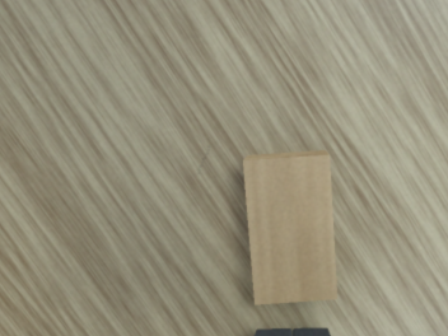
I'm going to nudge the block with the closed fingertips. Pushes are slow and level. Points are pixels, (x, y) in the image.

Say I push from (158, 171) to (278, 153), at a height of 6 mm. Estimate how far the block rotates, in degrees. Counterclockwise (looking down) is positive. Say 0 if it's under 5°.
-44
